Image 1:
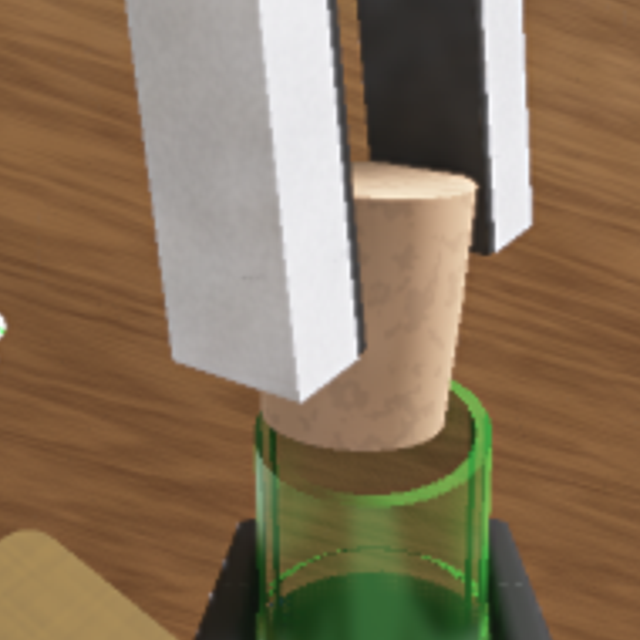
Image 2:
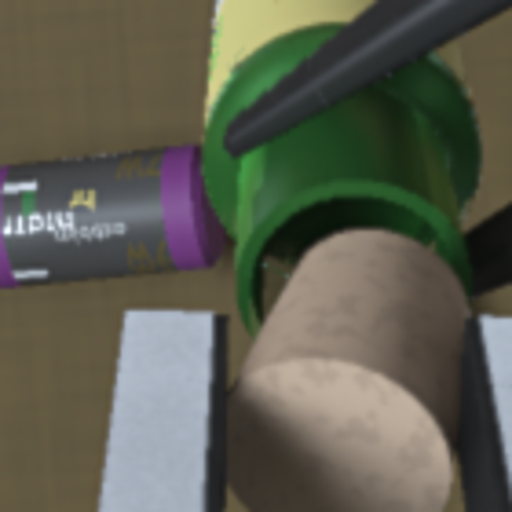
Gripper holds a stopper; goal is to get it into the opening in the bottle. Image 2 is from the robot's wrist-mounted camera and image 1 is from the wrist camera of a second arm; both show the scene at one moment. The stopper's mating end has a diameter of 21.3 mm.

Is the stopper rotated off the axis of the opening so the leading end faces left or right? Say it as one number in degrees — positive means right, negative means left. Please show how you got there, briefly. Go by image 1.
Leading end at (352, 413)
20 mm back along its center line: (364, 226)
If it were straight, that would be at (351, 241)
The difference has a component of 12.4 px right
At about 9.76 px/mm, that's 12.4 / 9.76 = 1.3 mm
Its tail end leans asin(1.3 / 20) = 4° that way, so its leading end points left
So: -4
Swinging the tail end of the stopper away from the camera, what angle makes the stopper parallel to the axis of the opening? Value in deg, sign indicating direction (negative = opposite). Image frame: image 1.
-14
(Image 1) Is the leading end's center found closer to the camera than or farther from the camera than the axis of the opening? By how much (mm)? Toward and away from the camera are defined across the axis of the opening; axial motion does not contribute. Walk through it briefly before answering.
Image 1: leading end at (352, 413), opening at (373, 426)
Image 2: leading end at (378, 307), opening at (353, 287)
Let g be the gap along the axis, d the offset away from image 1's camera, and s the offset to the right in image 1
s ≈ -2.2 mm
In image 1 it looks 1.3 mm out along the axis: 0.82 g + 0.58 d + 0.01 s = 1.3
In image 2 it looks 2.4 mm across the axis (right is positive): -0.87 d - 0.49 s = 2.4
Solving: g = 2.7 mm, d = -1.5 mm
So: Closer, 1.5 mm
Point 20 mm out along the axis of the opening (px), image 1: (373, 258)
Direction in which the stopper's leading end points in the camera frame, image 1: [-0.06, 1.00, 0.06]
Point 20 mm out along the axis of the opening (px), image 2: (362, 390)
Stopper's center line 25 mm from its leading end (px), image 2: (331, 458)
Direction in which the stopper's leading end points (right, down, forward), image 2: [0.24, -0.41, 0.88]
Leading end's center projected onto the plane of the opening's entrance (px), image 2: (376, 294)
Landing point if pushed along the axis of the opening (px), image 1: (352, 435)
